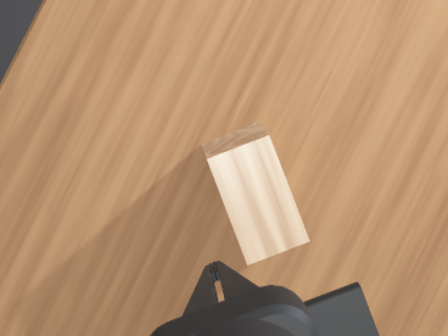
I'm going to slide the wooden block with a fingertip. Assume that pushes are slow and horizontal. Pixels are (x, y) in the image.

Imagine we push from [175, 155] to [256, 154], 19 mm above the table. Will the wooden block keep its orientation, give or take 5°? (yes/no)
no
